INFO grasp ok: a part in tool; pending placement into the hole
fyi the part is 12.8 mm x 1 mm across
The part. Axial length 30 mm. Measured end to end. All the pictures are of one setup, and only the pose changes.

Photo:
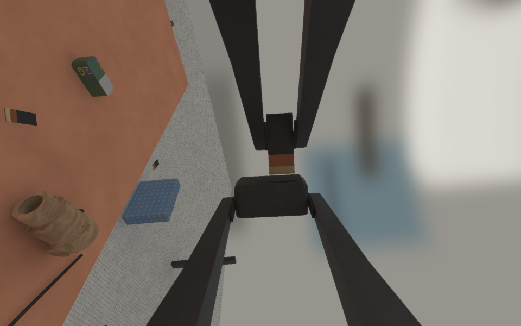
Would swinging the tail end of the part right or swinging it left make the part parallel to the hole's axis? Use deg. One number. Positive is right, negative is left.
0.3

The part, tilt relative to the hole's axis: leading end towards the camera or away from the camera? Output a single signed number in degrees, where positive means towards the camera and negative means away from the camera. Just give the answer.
5.5

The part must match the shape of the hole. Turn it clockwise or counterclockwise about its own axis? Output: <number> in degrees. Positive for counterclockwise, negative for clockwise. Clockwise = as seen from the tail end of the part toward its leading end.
0.0

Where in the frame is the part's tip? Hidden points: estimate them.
(281, 173)

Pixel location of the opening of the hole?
(282, 181)

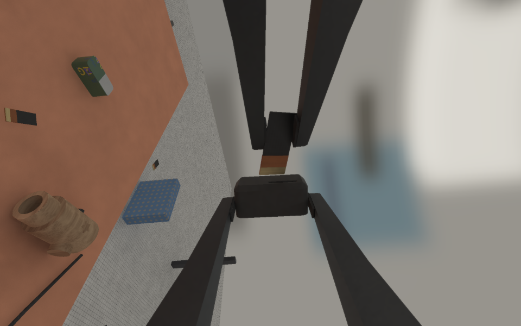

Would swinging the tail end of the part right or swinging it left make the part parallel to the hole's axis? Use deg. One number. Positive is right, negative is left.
-12.6

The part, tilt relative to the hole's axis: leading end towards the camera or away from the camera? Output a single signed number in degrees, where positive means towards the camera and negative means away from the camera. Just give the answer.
-12.4

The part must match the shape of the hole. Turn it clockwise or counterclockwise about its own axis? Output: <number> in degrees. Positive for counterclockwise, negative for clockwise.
-19.6

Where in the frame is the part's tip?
(271, 174)

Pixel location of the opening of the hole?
(282, 181)

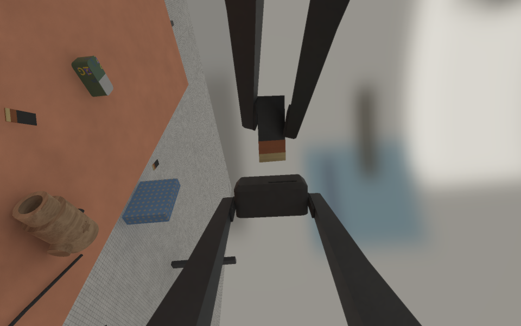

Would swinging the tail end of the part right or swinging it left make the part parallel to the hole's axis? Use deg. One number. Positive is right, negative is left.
-1.1

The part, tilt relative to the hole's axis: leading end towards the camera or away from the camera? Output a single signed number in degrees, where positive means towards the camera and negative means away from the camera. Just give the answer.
1.1

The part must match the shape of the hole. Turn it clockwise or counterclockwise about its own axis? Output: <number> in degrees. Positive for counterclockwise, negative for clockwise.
-12.3

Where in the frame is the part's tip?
(272, 161)

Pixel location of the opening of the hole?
(282, 181)

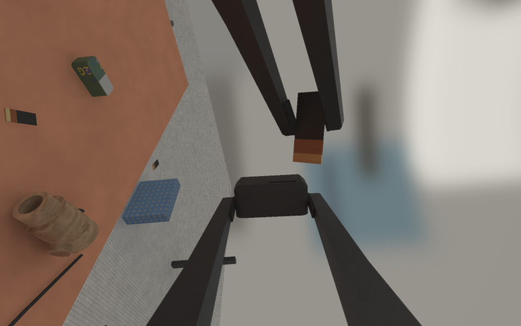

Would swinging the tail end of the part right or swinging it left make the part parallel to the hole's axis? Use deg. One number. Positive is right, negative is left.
-5.7

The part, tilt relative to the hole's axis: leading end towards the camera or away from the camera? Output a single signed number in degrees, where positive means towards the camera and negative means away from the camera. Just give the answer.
11.4

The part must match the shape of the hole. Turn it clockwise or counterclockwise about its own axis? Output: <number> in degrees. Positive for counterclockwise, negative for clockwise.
31.1

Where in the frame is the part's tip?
(306, 162)

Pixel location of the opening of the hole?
(282, 181)

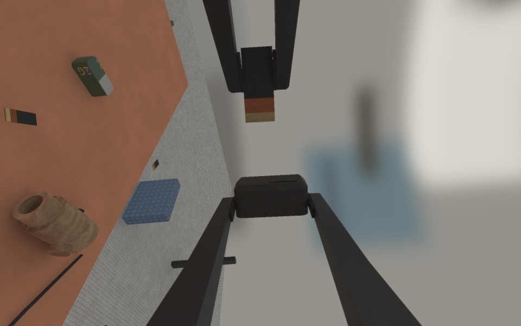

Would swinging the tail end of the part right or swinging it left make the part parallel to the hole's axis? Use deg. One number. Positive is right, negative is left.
-0.4

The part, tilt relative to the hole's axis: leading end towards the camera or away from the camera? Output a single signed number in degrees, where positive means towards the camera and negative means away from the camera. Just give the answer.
0.2

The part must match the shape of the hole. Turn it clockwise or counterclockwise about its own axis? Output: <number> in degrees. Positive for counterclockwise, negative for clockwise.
0.0

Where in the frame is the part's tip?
(260, 121)

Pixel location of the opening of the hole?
(282, 181)

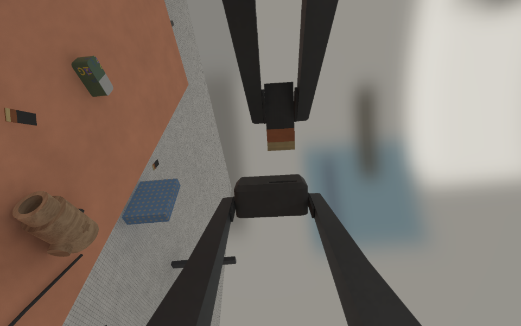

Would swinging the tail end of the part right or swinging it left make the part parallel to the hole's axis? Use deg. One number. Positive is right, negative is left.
0.0

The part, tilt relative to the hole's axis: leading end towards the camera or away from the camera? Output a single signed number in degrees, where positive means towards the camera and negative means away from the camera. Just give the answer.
0.0

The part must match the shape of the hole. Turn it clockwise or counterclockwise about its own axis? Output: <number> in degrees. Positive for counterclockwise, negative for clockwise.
0.0

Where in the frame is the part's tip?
(281, 150)

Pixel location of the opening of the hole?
(282, 181)

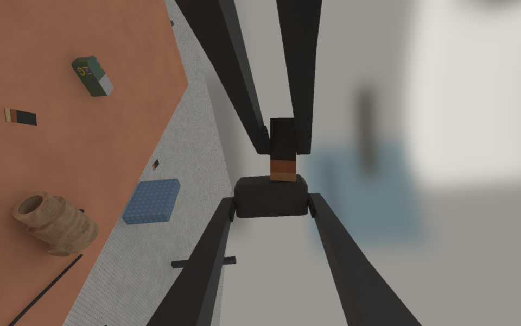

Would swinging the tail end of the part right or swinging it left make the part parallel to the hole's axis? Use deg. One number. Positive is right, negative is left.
-2.7

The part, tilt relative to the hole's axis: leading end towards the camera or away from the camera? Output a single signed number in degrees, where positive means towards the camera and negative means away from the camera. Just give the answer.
5.5

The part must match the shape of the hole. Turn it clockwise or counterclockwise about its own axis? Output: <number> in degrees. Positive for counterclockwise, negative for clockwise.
17.3

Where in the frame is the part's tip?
(282, 180)

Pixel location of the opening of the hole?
(282, 181)

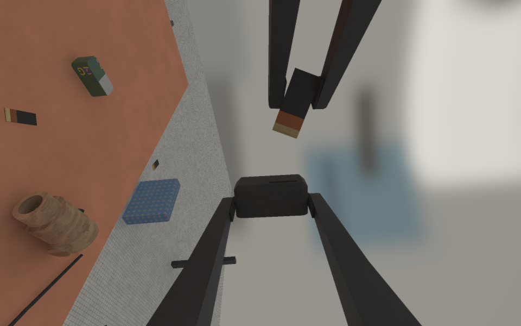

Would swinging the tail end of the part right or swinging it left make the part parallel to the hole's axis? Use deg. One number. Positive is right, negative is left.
-23.1

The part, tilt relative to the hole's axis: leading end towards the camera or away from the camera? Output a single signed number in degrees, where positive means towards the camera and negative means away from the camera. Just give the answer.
-0.5

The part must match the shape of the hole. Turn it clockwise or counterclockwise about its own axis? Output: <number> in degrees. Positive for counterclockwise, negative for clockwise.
1.2

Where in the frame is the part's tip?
(284, 134)

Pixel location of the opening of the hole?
(282, 181)
